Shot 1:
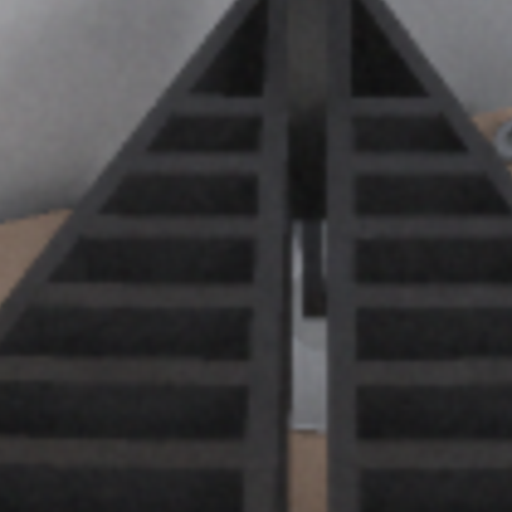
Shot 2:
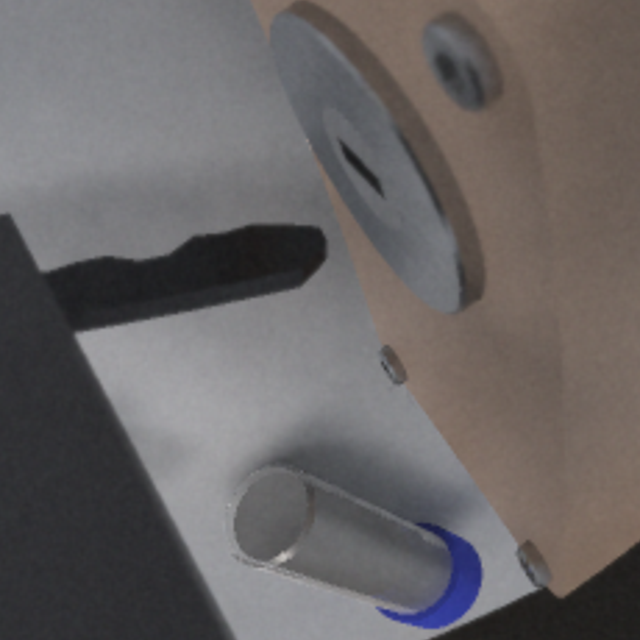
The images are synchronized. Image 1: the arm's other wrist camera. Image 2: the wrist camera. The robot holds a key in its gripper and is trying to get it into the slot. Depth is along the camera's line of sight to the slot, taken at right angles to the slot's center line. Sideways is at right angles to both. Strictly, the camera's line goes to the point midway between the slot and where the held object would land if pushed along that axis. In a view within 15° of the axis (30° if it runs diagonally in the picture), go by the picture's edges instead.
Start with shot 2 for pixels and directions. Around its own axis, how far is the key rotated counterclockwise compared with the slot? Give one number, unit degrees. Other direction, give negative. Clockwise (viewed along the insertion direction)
-2

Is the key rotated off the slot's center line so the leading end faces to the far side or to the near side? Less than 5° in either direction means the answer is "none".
far side

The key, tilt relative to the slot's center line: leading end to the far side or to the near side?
far side

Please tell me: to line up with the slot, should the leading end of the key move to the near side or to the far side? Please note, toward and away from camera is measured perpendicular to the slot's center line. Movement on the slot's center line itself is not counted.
far side

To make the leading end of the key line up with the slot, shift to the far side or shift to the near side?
far side

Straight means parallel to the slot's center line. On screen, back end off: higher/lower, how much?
Higher, 19°

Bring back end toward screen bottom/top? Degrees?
Toward screen bottom, 19°
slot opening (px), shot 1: (337, 302)
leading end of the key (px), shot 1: (313, 311)
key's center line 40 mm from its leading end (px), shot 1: (309, 42)
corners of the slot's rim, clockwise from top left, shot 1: (322, 277), (347, 271), (351, 328), (326, 333)
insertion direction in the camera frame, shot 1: [0.31, 0.56, 0.76]
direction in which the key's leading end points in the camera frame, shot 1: [0.00, 0.72, 0.69]
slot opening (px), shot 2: (361, 168)
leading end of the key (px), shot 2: (323, 243)
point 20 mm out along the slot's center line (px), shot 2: (165, 290)
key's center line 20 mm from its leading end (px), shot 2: (88, 292)
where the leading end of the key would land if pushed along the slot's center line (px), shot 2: (388, 200)
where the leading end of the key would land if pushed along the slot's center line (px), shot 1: (332, 337)

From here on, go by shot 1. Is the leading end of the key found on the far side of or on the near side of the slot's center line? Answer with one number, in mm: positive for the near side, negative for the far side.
3.4

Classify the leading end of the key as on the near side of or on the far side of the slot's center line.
near side

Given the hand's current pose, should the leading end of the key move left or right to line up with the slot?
right

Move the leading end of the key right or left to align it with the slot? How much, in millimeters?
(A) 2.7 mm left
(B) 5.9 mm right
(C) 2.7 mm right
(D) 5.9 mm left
C
